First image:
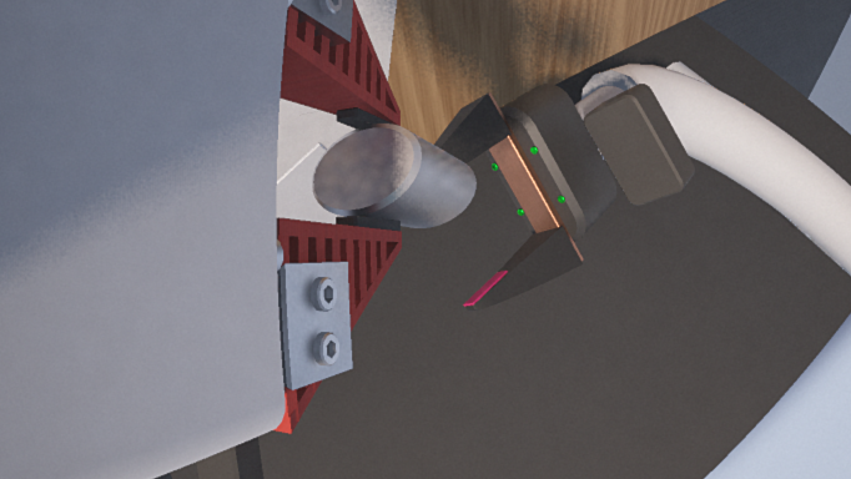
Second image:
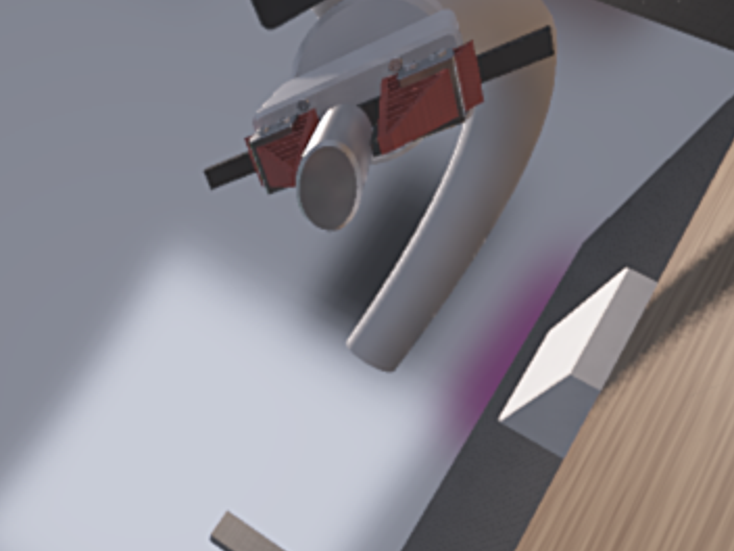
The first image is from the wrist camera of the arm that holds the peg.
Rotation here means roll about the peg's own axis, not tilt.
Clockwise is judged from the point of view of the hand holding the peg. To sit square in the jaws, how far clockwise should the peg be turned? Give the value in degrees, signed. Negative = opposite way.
15.6

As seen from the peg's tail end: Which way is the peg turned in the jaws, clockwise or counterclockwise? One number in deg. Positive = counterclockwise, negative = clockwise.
15.6

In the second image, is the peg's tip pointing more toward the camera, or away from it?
toward

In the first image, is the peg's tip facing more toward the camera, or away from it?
away
